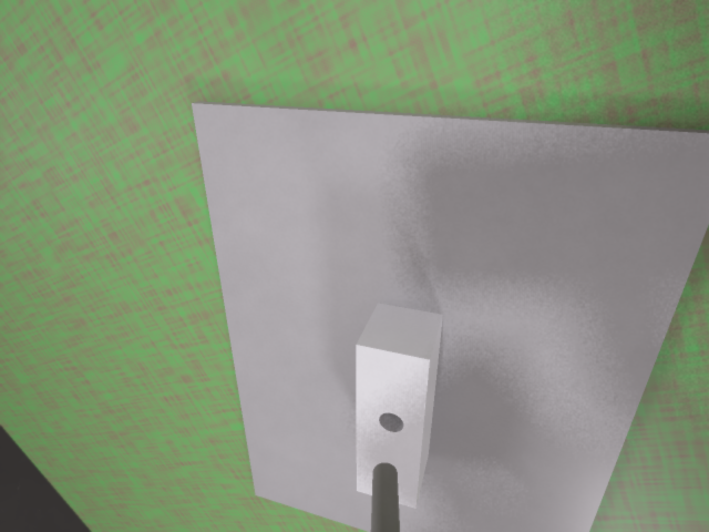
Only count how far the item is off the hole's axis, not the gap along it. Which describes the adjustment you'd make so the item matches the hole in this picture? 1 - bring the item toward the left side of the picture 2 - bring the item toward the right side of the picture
1
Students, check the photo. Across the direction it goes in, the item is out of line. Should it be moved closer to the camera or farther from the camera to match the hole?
Farther
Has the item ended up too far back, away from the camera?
No
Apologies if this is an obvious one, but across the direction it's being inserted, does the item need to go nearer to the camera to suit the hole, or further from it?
further
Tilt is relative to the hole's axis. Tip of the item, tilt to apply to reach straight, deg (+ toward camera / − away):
18°
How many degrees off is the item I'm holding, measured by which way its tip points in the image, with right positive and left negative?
-11°
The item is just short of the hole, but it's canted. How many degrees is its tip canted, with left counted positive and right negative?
+11°
